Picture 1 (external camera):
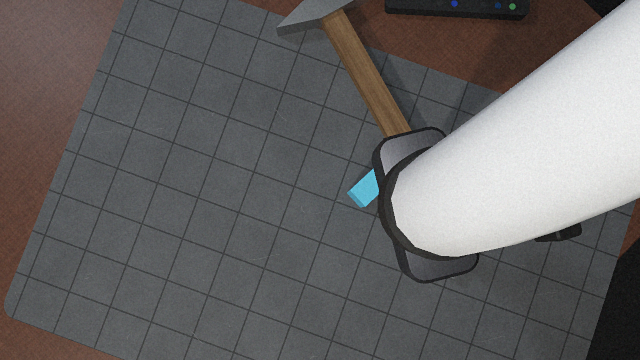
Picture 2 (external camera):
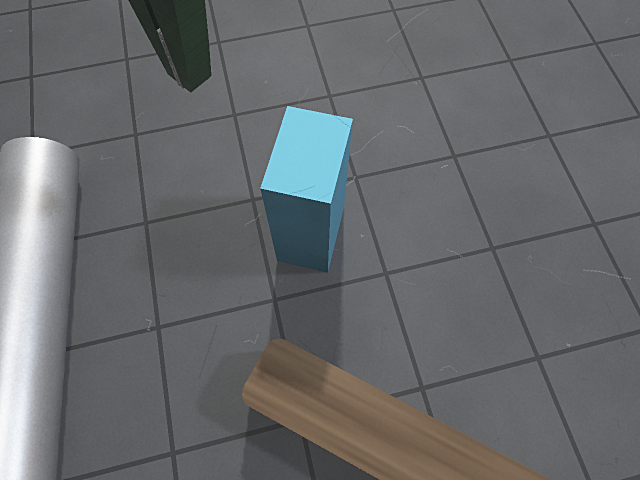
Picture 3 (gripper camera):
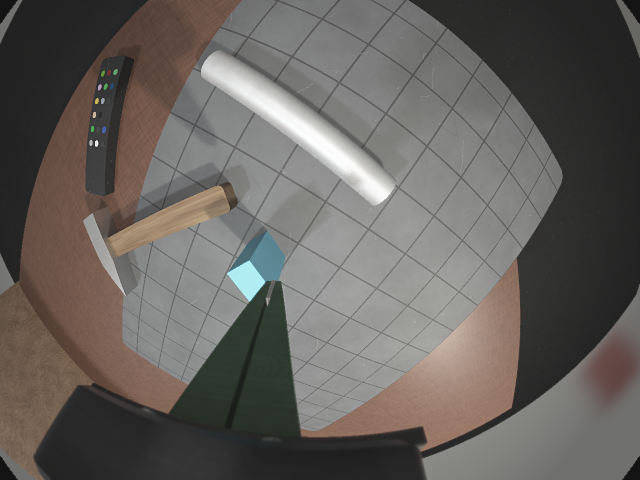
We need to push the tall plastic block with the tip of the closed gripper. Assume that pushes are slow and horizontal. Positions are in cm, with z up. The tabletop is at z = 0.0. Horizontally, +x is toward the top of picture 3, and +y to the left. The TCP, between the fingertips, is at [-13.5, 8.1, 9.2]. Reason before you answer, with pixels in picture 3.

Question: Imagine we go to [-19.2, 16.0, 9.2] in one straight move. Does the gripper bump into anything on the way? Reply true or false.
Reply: Path of the gripper's tip: [274, 285] to [186, 340]
Height above the table: 9.2 cm to 9.2 cm
Nothing is in the way.
Answer: false
